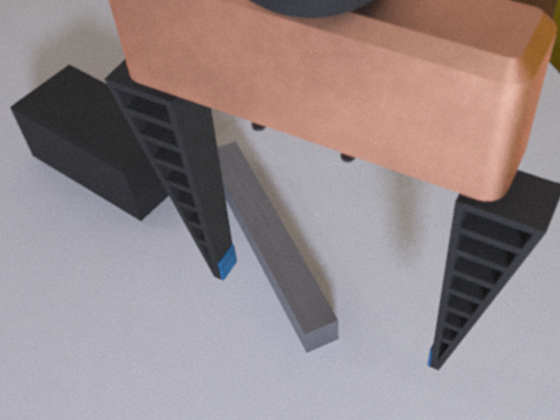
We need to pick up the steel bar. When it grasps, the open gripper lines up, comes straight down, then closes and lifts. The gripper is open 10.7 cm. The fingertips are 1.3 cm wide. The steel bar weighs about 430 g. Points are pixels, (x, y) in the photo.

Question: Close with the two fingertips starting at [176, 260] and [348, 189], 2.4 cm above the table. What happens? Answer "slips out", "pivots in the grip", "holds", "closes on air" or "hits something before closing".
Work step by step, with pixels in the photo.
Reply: Way in: clear.
Between the pads: nothing. They close 0.4 cm short of it.
Answer: closes on air
